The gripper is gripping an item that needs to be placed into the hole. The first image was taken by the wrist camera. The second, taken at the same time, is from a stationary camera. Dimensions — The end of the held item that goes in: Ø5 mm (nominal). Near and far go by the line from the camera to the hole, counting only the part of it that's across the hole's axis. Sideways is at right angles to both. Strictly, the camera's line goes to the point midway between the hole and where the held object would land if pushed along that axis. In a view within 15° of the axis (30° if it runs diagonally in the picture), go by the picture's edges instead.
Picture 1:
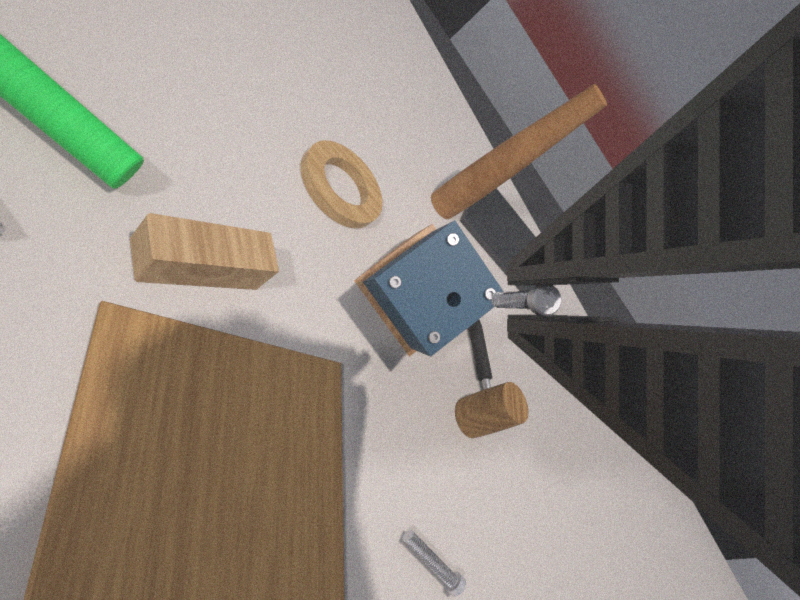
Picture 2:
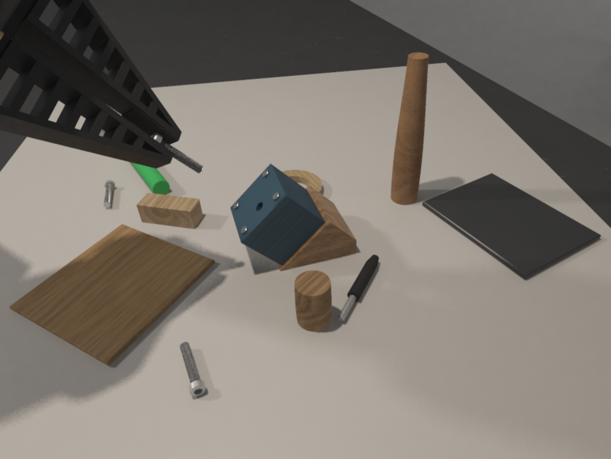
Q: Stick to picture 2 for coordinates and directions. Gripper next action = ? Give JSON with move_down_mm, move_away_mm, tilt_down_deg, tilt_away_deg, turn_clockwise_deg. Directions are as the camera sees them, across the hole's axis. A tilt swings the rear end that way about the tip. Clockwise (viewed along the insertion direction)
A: {"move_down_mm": -0.2, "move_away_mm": 0.1, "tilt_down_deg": 0, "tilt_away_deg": 0, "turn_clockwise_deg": 0}
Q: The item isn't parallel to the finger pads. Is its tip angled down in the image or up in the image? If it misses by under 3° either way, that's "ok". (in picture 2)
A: ok
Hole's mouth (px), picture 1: [453, 299]
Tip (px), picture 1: [498, 299]
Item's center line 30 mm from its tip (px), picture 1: [547, 299]
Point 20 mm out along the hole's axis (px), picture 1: [471, 299]
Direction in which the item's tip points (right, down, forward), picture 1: [-0.21, 0.00, 0.98]
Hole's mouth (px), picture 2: [259, 206]
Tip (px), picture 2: [200, 169]
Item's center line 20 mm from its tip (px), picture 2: [169, 149]
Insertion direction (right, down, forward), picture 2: [0.68, 0.44, 0.59]
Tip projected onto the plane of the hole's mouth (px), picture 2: [259, 206]
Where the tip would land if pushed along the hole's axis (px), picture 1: [453, 300]
